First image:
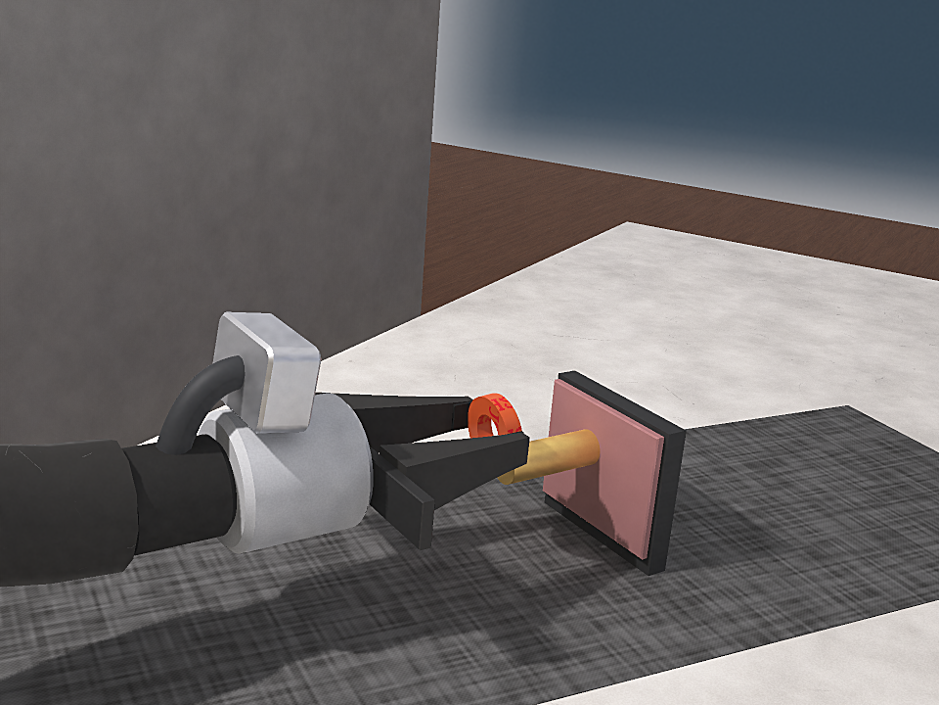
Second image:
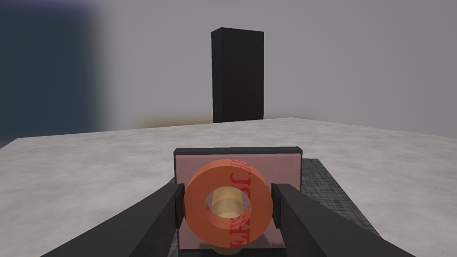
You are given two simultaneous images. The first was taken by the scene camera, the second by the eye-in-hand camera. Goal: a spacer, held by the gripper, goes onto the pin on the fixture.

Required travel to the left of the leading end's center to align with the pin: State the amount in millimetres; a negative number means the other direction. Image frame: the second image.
0.4

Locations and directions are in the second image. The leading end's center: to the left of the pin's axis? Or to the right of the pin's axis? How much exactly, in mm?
right, 0.4 mm

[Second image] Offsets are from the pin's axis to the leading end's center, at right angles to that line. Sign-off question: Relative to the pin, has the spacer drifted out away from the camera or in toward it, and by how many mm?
In toward the camera, 20.3 mm

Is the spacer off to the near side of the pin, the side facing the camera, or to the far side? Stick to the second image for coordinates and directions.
near

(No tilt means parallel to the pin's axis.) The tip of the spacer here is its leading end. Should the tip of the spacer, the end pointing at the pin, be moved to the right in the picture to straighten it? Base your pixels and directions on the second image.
No

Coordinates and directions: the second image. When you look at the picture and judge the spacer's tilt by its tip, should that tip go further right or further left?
The tip should go further left.

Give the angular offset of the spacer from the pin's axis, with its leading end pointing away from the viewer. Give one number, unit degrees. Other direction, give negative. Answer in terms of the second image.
-5

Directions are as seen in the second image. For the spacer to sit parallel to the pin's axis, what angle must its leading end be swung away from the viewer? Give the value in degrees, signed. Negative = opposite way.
5

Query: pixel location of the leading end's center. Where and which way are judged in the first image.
(502, 430)

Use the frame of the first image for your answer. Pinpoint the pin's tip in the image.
(503, 466)

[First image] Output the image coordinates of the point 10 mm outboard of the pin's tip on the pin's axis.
(486, 469)

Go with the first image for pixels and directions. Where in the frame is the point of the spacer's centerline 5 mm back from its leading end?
(493, 432)

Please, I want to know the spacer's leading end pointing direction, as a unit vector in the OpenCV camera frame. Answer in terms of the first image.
[0.85, -0.20, 0.48]

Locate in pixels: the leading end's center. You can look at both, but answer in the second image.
(228, 198)

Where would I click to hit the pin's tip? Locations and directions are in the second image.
(227, 236)

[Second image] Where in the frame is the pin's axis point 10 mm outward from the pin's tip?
(227, 249)

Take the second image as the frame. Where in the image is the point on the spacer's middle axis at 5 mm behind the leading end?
(227, 204)

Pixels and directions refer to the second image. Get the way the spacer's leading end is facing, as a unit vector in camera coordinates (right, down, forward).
[0.03, -0.23, 0.97]

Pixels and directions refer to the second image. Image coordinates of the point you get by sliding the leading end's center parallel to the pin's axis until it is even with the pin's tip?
(228, 195)

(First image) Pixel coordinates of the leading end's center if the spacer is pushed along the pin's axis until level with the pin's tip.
(507, 429)
